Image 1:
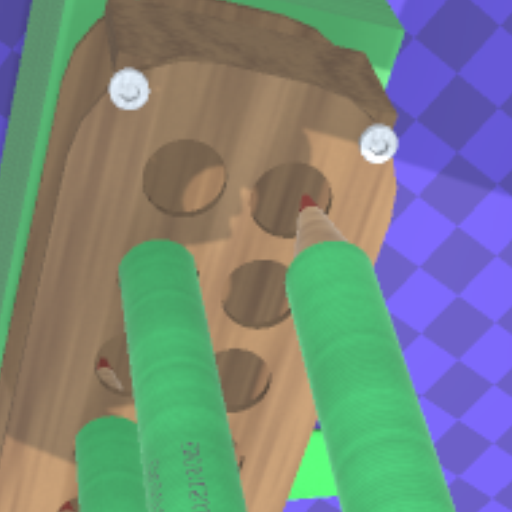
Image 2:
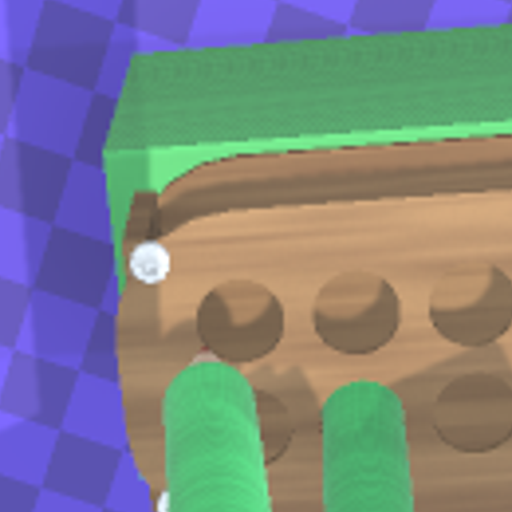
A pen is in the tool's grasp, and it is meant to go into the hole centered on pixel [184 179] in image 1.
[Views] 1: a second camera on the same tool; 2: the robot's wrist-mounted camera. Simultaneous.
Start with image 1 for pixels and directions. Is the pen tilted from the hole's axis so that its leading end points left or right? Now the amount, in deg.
1 degree right

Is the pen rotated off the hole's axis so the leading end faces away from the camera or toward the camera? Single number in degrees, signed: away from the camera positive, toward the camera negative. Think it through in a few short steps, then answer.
If it were straight, the pen would be seen about 28° from end-on
It's seen about 32° from end-on
Its rear end leans 32 - 28 = 4° away from the camera, so its leading end points toward the camera
So: -4

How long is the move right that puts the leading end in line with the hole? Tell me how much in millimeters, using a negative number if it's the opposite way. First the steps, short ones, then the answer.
Leading end at (305, 197), hole at (184, 179)
Gap along the axis ≈ 7.9 mm
Pushed straight in, it lands at (295, 170)
Its miss has a component of 108.8 px right
Scale that way ≈ 7.76 px/mm
Offset = 108.8 / 7.76 = 14.0 mm
So: -14.0
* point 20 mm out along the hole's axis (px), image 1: (201, 253)
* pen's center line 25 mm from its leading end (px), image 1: (339, 311)
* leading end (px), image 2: (204, 351)
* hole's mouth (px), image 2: (249, 428)
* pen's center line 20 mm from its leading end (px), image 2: (209, 410)
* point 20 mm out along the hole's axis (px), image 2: (246, 493)
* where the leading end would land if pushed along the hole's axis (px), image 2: (207, 328)
